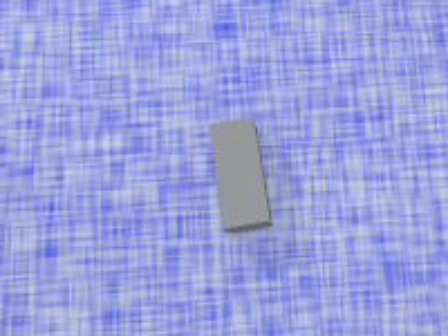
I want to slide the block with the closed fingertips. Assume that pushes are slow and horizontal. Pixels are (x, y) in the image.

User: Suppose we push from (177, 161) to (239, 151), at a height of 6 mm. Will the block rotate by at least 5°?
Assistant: Yes.
